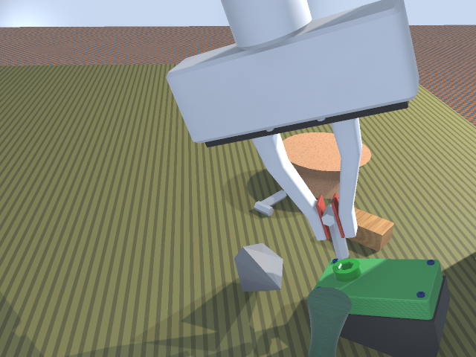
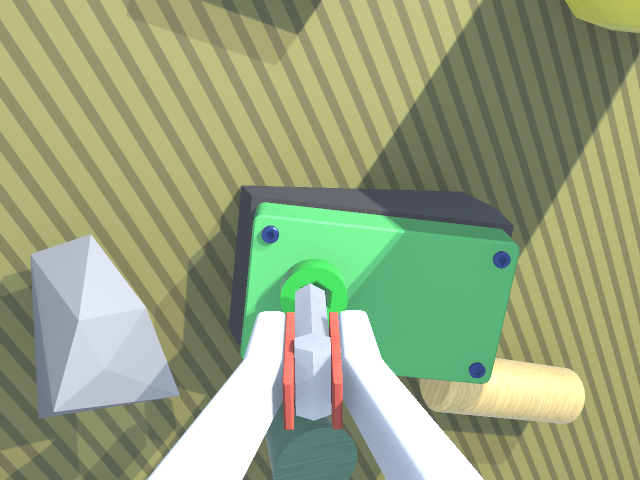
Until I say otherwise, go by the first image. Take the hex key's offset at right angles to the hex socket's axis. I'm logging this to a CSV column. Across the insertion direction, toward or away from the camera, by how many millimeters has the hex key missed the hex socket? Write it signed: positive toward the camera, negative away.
-3.1
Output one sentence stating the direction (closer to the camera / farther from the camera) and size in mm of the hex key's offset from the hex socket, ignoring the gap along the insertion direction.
The hex key is 3.1 mm farther from the camera.
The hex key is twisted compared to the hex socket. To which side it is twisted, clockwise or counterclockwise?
Counterclockwise
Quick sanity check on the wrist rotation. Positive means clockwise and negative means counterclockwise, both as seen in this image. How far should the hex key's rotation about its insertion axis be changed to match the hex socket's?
8°
